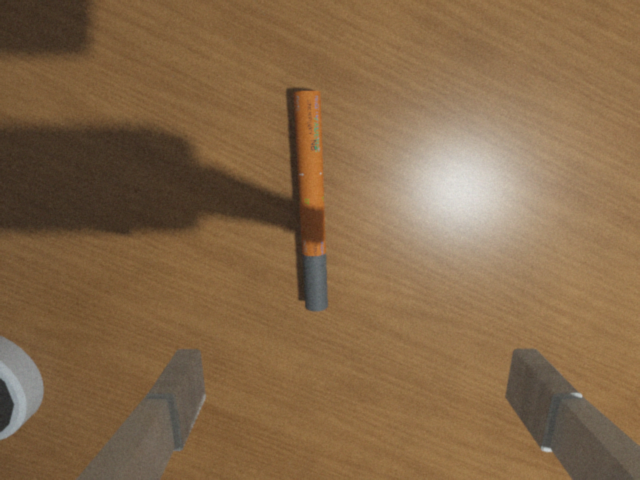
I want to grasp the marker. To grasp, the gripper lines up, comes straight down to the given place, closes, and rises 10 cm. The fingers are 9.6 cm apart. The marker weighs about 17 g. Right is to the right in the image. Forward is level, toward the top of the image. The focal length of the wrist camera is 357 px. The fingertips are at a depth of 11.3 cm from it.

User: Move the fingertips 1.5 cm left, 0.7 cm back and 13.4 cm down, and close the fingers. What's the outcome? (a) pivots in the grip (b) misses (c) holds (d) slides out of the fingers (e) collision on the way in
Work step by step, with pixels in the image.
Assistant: Open fingertips: (245, 255) and (386, 254)
Their height above the table: 0.6 cm
Way in: clear.
The fingers overlap it by 1.1 cm from their tips.
Width at the pads: 1.6 cm
Once gripped, the pads press on it head-on.
Weight: about 17 g
Center of mass: (312, 209), 3.1 cm horizontally from the middle of where it's gripped
The pads can hold that.
Answer: c
